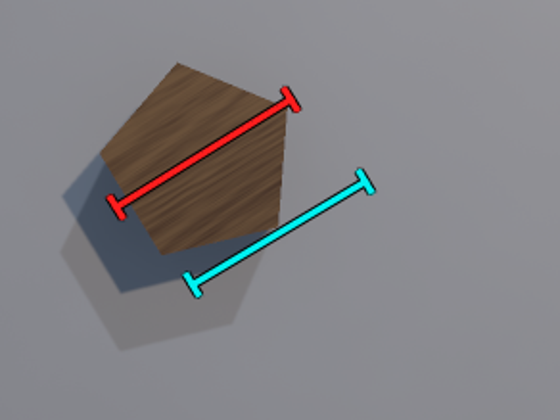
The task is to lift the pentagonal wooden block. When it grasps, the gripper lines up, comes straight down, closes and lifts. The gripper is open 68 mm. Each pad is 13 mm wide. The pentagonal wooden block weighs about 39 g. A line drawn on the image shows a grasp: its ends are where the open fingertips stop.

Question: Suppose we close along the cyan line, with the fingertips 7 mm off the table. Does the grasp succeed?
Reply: No.
